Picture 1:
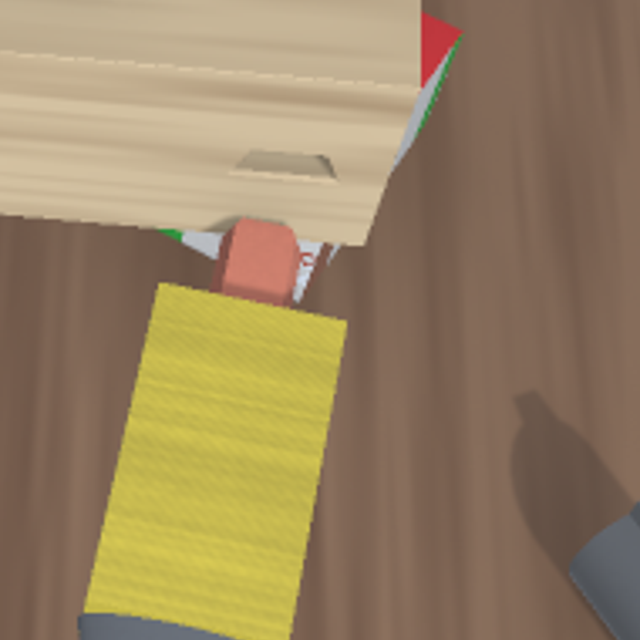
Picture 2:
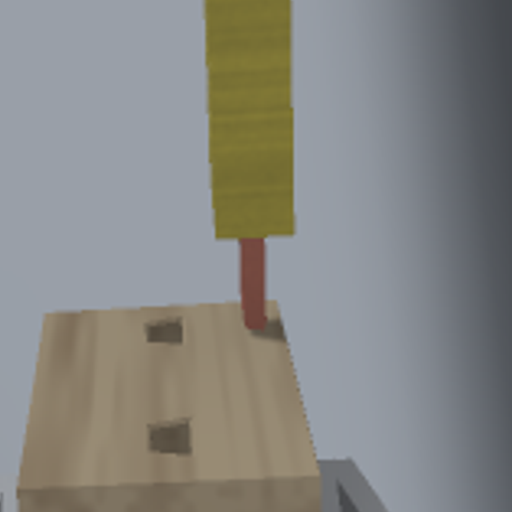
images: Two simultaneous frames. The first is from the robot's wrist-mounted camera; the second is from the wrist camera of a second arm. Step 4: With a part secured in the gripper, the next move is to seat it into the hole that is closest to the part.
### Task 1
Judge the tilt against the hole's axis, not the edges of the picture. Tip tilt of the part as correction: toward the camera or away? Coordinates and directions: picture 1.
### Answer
As correction, the tip should be tilted 2° toward the camera.
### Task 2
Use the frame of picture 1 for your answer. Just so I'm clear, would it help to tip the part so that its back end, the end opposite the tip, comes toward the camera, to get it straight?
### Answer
No
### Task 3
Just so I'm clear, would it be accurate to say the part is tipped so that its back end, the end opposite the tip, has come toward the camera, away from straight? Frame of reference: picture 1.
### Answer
Yes
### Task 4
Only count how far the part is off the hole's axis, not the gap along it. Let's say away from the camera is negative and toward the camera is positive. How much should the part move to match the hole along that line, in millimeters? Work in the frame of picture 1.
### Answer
+7.1 mm
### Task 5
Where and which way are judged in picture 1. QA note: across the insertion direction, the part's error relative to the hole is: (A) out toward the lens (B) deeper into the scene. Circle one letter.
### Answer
B
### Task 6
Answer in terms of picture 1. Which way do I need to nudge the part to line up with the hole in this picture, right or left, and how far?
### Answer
Right, 1.5 mm
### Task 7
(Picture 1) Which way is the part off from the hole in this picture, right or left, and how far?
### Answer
Left, 1.5 mm
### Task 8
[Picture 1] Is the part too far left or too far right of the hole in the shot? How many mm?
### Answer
Left, 1.5 mm
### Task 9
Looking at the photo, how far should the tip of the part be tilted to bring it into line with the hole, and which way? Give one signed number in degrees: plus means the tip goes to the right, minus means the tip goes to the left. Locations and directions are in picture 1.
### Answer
-8°
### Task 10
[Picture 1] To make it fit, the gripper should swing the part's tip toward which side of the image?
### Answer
Left
